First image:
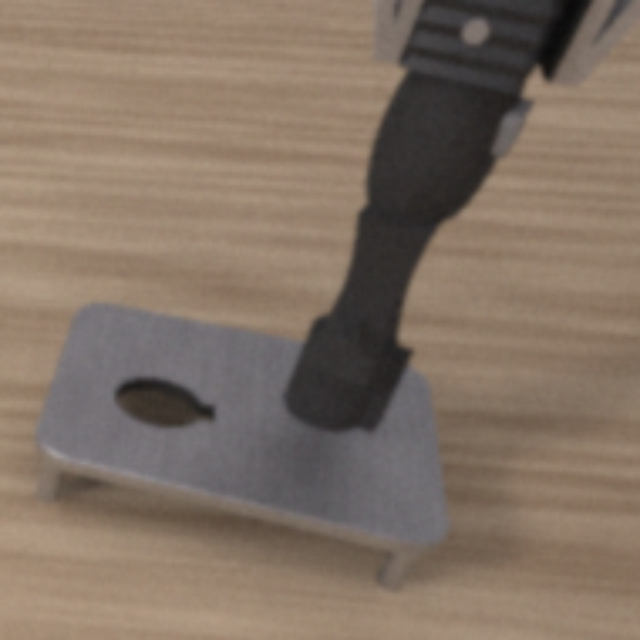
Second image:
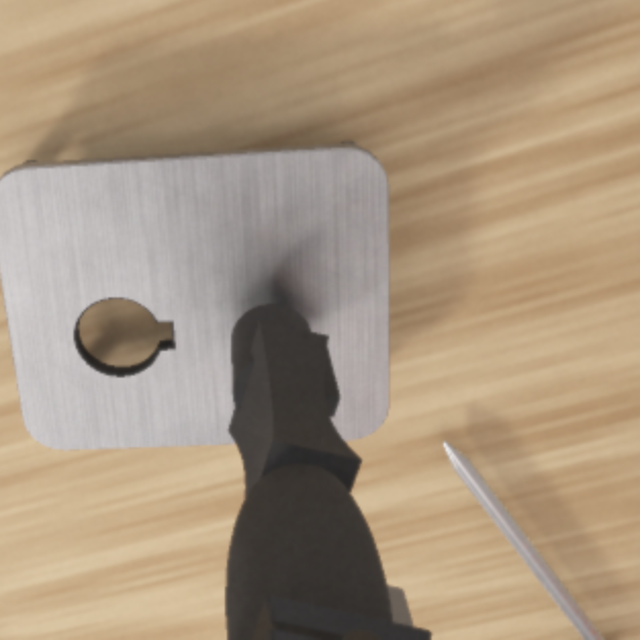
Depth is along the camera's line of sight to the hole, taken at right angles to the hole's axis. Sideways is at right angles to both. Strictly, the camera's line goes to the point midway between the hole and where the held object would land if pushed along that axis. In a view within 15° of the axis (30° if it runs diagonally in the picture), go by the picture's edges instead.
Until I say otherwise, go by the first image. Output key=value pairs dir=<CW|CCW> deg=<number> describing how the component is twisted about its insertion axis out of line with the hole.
dir=CW deg=17.2
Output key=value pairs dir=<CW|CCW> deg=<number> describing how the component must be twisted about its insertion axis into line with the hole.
dir=CCW deg=17.2
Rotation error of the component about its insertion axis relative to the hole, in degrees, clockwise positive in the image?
+17.2
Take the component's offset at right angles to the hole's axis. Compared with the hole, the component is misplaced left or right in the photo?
Right
